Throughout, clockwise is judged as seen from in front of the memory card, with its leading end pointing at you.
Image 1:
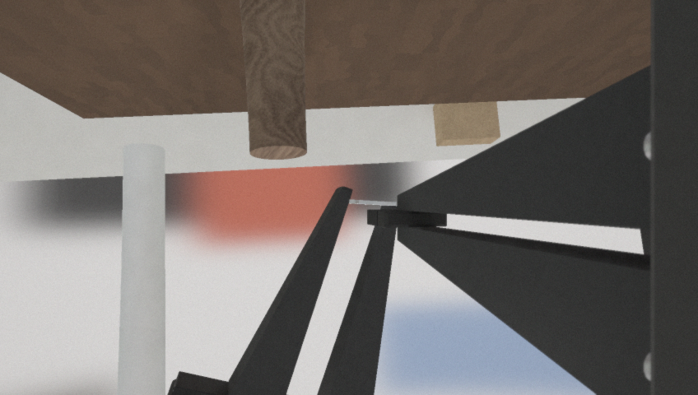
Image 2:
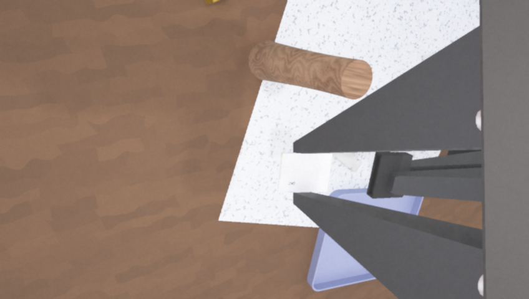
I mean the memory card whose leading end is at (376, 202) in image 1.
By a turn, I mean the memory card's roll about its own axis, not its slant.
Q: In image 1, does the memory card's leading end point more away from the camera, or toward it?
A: toward
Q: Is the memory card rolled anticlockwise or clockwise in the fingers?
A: anticlockwise
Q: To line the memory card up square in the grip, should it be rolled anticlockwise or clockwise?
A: clockwise
